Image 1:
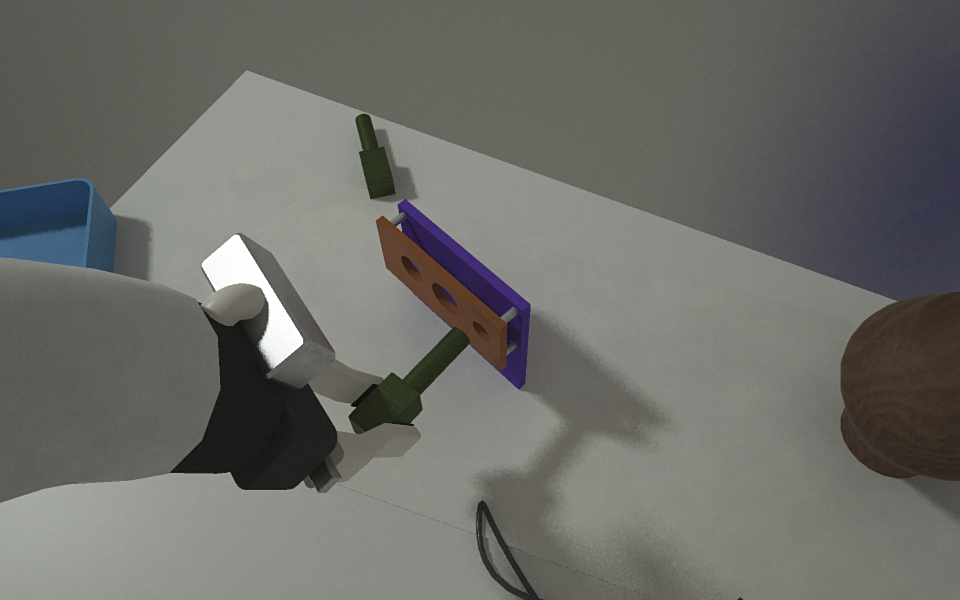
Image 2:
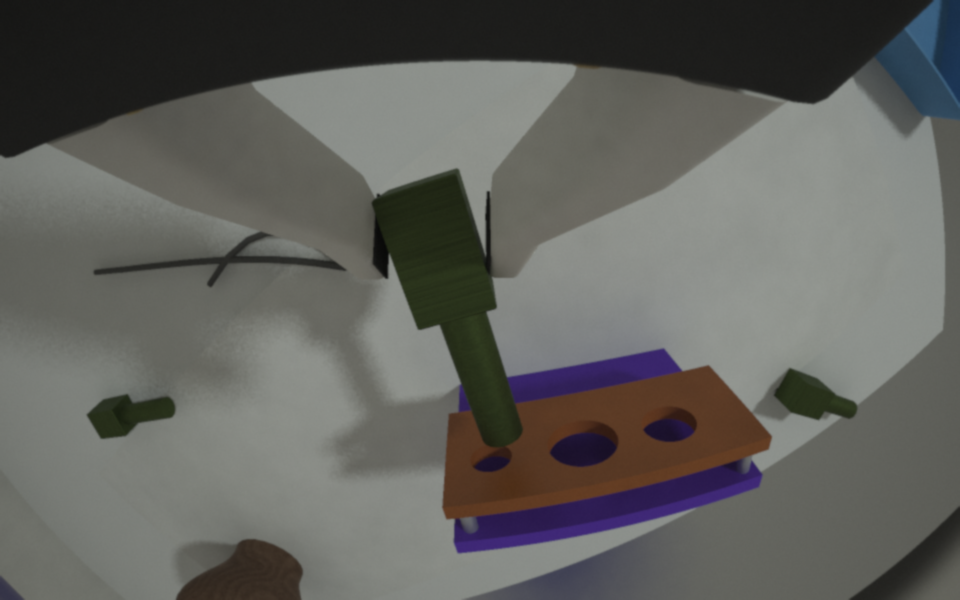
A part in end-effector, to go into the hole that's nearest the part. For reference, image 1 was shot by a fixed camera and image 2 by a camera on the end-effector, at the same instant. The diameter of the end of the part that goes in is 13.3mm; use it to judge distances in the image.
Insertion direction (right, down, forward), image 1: [0.72, -0.59, 0.36]
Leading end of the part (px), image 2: (502, 433)
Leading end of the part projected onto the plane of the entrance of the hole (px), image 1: (474, 324)
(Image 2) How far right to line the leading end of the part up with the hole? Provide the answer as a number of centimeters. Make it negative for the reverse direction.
-0.52
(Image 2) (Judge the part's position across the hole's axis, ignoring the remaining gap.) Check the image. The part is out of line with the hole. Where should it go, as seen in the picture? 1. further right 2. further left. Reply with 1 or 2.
2
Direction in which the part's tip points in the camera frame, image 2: [0.28, 0.89, 0.36]
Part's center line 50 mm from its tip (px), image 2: (453, 289)
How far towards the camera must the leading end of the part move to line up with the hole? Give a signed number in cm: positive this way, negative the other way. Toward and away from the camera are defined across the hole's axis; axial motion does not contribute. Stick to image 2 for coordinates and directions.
-0.16
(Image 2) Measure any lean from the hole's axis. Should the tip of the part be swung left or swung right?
It should be swung left.
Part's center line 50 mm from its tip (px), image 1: (402, 396)
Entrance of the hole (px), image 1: (481, 331)
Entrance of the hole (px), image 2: (490, 457)
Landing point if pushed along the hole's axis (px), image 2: (506, 457)
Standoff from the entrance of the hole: 1.07 cm
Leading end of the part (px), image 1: (461, 335)
